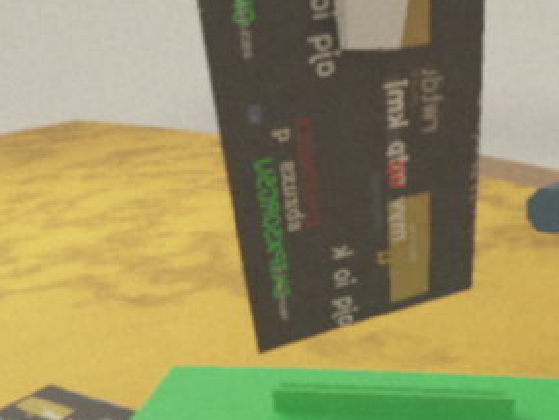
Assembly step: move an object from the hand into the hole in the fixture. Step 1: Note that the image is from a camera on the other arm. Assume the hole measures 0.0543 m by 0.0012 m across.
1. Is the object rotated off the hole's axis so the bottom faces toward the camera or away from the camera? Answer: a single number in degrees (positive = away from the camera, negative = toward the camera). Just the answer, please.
20
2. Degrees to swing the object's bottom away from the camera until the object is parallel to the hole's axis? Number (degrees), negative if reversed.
-20
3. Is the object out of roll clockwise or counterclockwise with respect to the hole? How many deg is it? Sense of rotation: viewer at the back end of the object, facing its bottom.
Counterclockwise, 28°
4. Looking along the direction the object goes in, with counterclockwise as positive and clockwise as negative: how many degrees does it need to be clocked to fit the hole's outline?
-28°
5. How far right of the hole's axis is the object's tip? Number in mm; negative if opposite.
-5.8
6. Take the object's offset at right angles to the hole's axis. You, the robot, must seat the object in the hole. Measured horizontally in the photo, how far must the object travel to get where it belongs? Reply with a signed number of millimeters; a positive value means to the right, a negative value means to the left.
+5.8 mm
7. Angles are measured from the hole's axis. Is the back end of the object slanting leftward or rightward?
It slants leftward.
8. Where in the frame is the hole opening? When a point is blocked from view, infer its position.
[393, 388]
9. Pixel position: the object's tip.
[368, 319]
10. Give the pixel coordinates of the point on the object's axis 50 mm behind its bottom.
[358, 126]
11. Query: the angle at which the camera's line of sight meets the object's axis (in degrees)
50°
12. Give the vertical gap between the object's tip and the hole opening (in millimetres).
17.7 mm
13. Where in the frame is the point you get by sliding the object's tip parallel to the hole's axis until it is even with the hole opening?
[369, 388]
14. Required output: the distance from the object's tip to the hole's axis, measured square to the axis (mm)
5.8 mm
